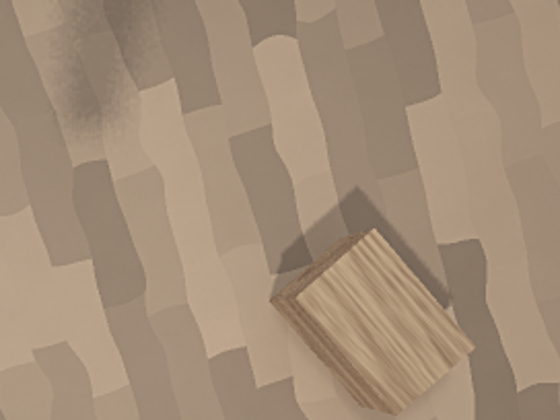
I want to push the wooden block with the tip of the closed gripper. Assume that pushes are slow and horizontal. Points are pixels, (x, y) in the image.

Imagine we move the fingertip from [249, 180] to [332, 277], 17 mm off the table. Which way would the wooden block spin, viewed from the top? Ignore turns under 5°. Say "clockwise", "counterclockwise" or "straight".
straight
